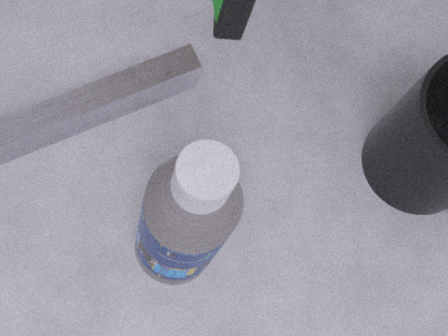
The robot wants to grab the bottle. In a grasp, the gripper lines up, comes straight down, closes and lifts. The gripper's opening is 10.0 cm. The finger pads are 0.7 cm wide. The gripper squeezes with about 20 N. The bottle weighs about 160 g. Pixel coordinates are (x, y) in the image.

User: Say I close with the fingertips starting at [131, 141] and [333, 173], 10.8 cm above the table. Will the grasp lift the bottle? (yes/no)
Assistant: no
